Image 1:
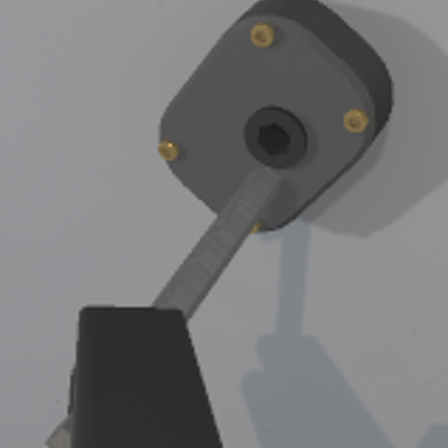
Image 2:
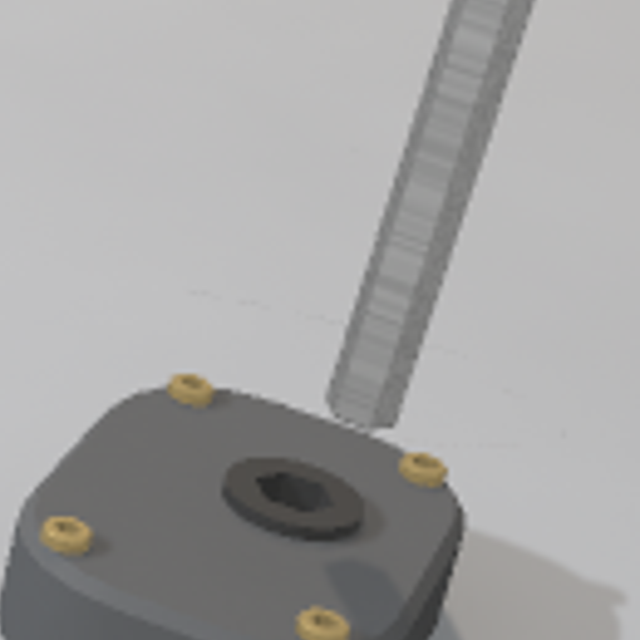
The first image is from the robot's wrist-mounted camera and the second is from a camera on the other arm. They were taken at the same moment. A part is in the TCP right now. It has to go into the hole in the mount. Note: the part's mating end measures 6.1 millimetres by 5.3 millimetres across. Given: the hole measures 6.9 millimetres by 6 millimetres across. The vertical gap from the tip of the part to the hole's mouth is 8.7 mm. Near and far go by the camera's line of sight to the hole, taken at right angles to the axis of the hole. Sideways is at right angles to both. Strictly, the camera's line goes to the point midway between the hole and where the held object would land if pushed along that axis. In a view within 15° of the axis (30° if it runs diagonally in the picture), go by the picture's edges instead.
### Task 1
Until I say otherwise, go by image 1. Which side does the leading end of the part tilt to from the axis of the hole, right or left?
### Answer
Left

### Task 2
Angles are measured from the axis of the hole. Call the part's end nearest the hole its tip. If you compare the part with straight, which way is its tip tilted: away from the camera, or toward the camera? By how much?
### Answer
Away from the camera, 3.8 degrees
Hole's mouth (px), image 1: (273, 139)
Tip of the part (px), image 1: (266, 179)
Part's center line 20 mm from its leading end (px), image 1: (222, 241)
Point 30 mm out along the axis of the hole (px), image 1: (196, 231)
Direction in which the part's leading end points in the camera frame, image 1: [0.47, -0.62, 0.62]
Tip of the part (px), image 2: (358, 416)
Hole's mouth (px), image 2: (294, 492)
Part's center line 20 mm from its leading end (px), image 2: (431, 191)
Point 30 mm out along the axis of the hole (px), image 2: (383, 162)
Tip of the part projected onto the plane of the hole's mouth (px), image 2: (333, 508)
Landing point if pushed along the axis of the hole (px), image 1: (286, 154)
